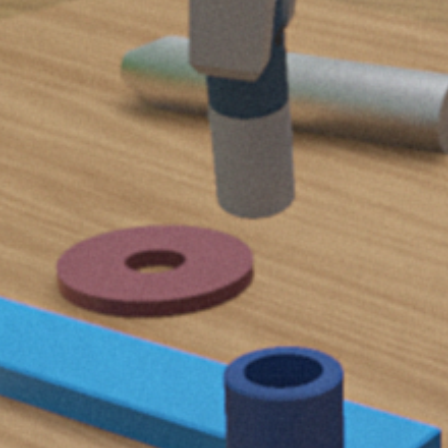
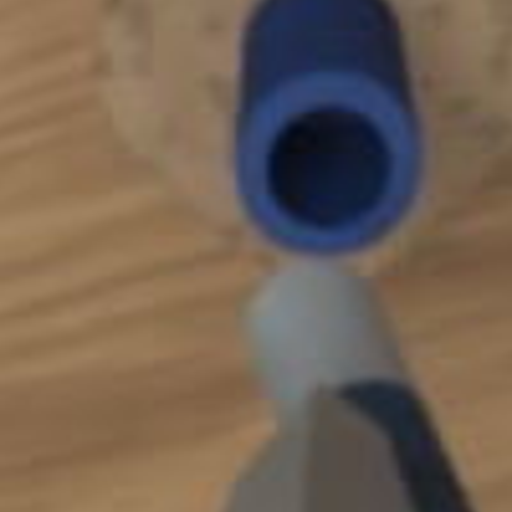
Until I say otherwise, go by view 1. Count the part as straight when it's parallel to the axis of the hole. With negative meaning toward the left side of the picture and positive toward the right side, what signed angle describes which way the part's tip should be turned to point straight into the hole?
-2°
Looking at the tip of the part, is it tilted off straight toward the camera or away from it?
Away
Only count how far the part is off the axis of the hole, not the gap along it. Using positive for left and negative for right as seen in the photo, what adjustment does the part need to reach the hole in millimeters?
-2.9 mm
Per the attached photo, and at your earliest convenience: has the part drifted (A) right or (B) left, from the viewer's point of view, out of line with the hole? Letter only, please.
B
